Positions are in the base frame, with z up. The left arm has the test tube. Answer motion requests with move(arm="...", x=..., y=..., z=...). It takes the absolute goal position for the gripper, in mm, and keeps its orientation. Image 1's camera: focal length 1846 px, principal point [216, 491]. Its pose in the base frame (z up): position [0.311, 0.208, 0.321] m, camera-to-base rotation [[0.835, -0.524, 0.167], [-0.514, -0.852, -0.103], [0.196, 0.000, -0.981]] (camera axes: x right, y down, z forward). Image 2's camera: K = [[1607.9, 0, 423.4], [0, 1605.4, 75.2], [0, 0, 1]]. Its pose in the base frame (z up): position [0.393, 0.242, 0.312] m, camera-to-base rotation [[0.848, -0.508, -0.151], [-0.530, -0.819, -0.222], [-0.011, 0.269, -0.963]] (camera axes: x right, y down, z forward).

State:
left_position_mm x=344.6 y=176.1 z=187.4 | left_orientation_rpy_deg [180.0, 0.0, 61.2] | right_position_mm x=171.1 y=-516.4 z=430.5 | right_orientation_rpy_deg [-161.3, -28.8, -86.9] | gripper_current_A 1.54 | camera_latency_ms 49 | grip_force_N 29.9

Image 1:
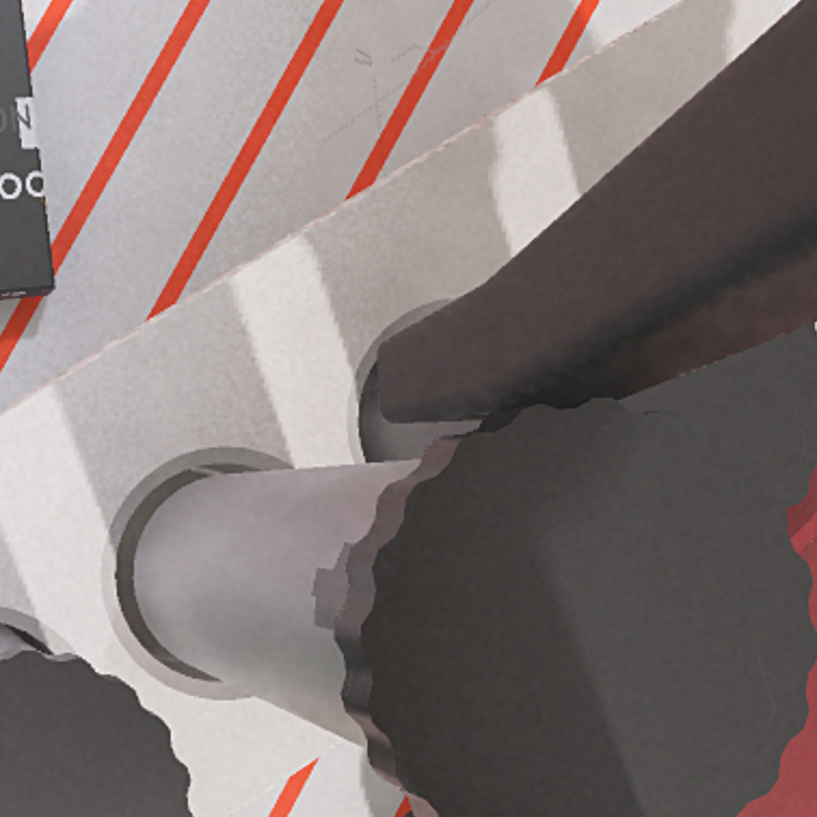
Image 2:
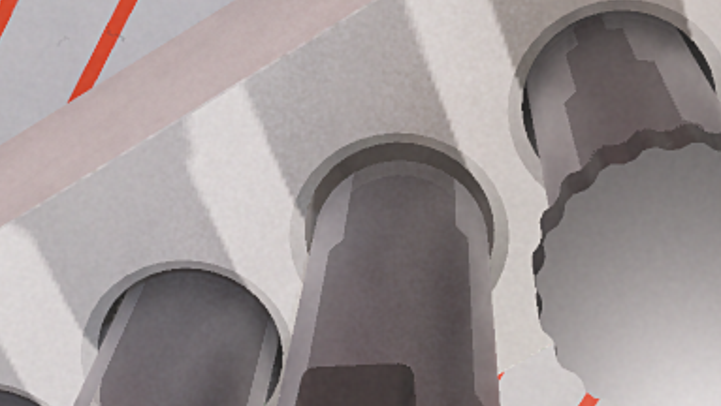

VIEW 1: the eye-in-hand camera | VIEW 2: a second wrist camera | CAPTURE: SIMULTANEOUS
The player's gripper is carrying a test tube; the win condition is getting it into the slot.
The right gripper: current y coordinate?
-516.4
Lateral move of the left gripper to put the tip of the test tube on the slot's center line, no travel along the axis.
move(arm="left", x=344.4, y=176.2, z=187.4)
